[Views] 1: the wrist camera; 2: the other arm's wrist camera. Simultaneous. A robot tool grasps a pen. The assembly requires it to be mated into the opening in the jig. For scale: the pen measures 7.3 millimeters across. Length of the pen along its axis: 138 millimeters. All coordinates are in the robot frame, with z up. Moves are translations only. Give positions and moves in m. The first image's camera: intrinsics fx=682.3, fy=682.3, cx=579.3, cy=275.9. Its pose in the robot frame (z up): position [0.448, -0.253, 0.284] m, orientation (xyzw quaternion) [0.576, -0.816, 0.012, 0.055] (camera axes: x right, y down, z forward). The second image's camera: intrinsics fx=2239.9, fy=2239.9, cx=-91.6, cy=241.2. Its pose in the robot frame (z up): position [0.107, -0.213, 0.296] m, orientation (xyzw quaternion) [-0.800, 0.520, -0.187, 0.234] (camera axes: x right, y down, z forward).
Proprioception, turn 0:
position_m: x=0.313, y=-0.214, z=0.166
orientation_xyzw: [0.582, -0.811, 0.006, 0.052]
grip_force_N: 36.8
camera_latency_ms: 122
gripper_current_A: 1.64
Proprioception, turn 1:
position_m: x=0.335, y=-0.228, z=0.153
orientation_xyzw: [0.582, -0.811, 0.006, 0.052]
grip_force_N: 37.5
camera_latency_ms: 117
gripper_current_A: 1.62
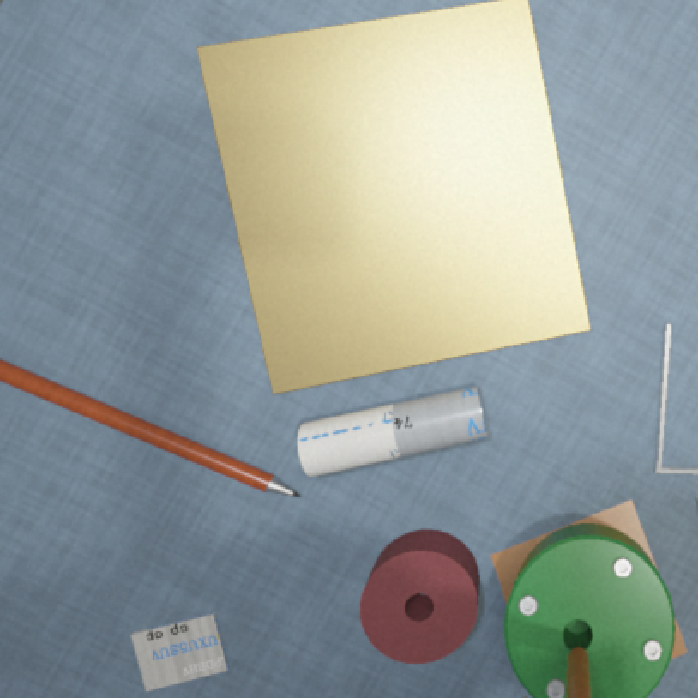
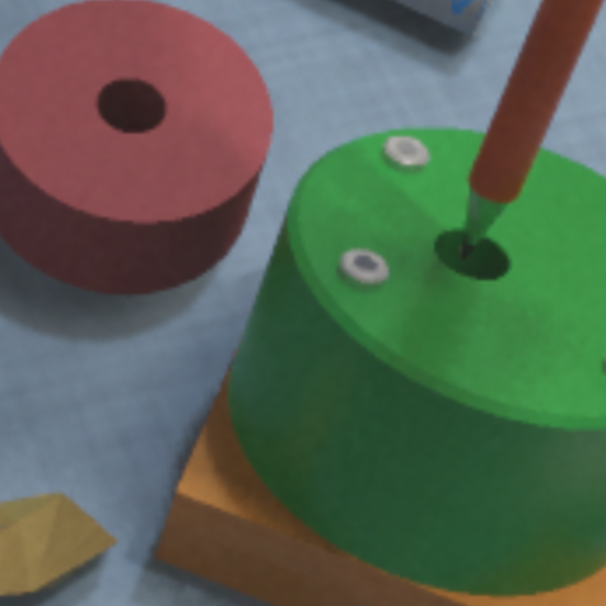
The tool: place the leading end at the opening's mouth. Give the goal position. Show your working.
Now at x=0.335, y=-0.228, z=0.153
Move by x=0.003, y=-0.001, z=-0.002
x: 0.335 + 0.003 = 0.338
y: -0.228 - 0.001 = -0.229
z: 0.153 - 0.002 = 0.151
Answer: x=0.338, y=-0.229, z=0.151
